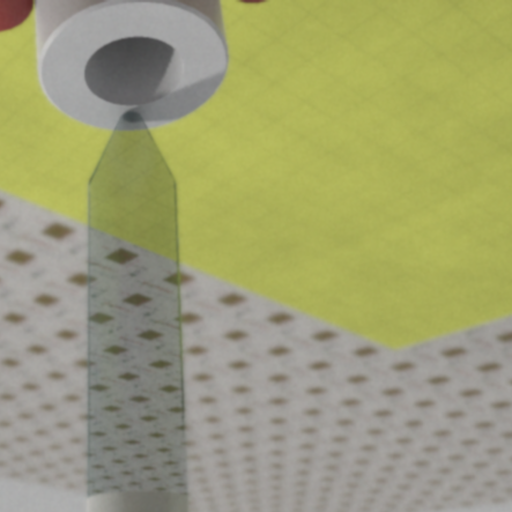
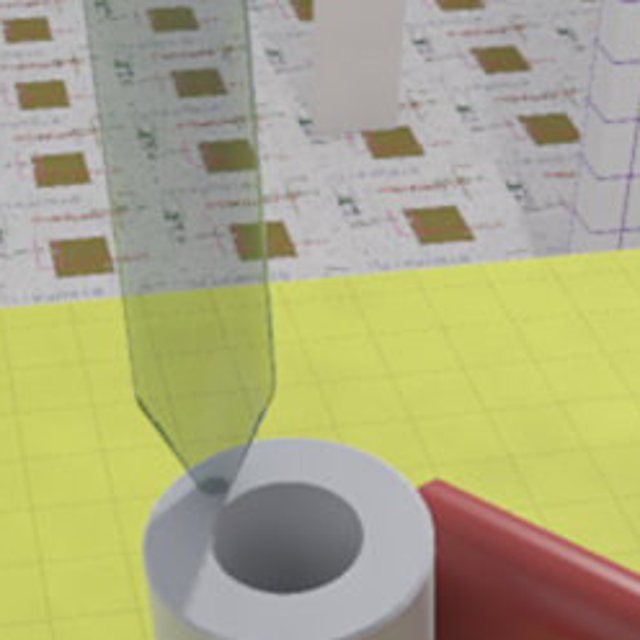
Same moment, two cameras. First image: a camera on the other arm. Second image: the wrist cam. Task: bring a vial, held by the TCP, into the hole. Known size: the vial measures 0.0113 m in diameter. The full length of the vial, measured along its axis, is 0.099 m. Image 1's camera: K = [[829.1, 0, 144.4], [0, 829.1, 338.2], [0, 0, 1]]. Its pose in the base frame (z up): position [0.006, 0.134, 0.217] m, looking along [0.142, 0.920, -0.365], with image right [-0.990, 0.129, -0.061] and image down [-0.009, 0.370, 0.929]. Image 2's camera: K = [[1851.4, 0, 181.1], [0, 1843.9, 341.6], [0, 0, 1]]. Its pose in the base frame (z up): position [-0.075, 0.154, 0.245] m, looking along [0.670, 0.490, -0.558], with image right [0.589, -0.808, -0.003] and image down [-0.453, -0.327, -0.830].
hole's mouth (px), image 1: [134, 72]
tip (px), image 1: [131, 117]
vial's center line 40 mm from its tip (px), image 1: [136, 415]
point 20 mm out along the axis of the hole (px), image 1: [148, 213]
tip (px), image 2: [215, 484]
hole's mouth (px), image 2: [286, 536]
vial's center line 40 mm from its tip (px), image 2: [170, 47]
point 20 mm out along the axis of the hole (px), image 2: [273, 349]
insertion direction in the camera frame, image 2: [0.08, 0.75, 0.66]
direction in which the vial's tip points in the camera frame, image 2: [0.09, 0.81, 0.58]
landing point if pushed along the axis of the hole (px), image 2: [215, 486]
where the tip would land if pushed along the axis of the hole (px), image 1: [130, 116]
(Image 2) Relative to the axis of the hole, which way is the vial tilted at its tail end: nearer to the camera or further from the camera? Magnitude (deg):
further, 5°
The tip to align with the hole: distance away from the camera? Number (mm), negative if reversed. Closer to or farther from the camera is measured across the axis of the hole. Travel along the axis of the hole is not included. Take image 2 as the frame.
-6
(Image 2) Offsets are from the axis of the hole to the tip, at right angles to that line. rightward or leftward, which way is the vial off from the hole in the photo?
leftward
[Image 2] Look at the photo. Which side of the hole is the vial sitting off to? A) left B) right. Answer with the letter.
A
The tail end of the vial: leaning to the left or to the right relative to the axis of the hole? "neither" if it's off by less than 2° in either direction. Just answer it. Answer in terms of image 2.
neither
